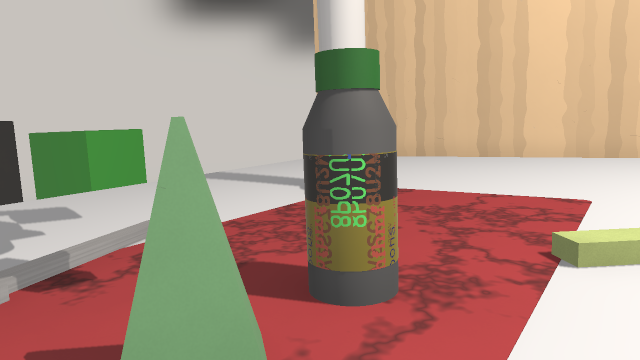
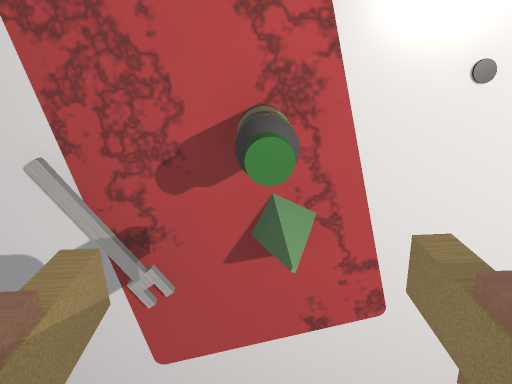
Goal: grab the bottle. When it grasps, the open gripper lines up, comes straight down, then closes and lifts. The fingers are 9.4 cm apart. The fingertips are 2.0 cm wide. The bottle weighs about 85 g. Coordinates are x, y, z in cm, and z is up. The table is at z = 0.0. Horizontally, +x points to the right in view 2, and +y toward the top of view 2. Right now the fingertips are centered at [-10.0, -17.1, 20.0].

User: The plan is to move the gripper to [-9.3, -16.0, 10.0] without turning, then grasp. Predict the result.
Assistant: It's held firmly, and lifts cleanly.

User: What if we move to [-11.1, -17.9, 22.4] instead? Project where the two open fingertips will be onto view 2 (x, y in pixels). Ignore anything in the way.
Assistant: [33, 353] and [396, 338]

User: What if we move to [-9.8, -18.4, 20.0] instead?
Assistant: [117, 309] and [405, 297]

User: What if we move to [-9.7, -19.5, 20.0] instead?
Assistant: [124, 338] and [404, 326]

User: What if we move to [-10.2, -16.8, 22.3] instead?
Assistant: [61, 314] and [433, 298]
